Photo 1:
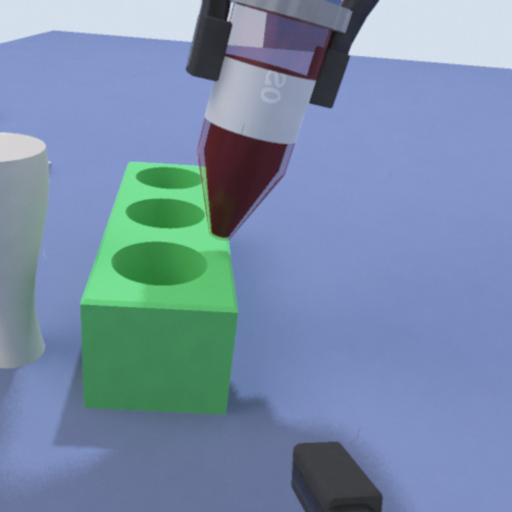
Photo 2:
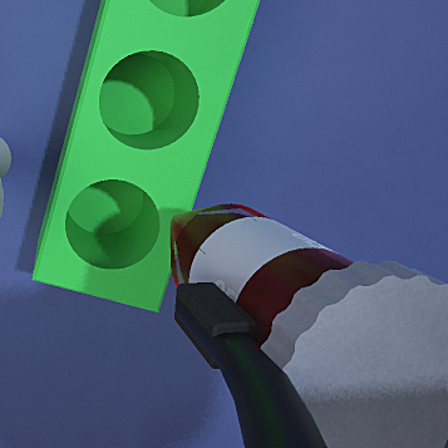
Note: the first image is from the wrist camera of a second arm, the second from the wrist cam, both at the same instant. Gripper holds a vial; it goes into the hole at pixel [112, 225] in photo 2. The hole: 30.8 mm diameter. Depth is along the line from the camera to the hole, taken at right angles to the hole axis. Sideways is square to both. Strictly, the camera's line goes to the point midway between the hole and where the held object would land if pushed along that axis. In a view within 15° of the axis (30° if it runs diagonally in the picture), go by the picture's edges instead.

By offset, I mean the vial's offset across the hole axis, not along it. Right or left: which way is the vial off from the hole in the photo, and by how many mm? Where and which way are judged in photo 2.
Right, 19.6 mm

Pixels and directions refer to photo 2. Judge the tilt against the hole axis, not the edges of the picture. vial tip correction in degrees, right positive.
9.4
